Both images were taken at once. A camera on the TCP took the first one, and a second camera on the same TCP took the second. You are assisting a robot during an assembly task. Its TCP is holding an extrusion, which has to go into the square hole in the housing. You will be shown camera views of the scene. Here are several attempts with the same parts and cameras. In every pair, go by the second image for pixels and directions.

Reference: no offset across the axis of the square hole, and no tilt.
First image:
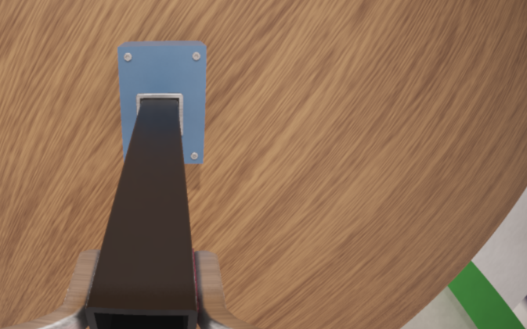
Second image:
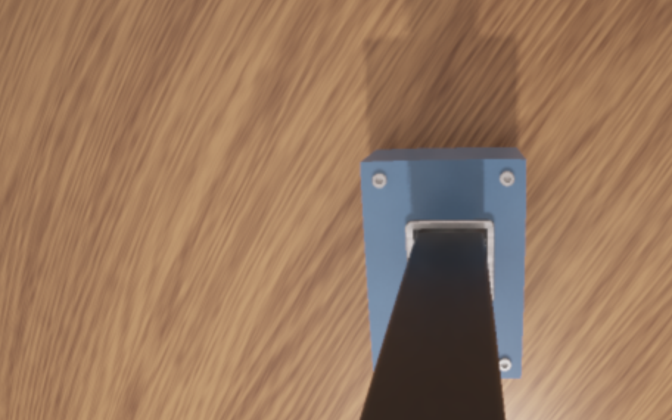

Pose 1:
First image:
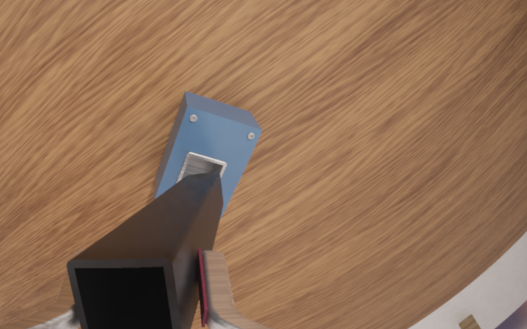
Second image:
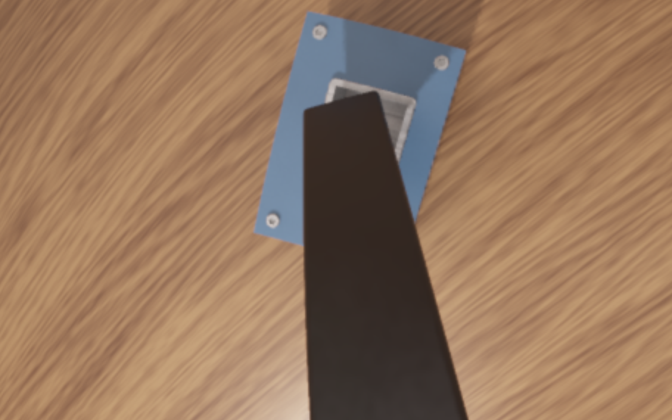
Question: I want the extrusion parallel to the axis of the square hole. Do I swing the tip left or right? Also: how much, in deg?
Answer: right, 12°
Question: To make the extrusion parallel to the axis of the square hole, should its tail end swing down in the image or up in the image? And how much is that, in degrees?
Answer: up, 22°
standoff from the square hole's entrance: 17.2 mm
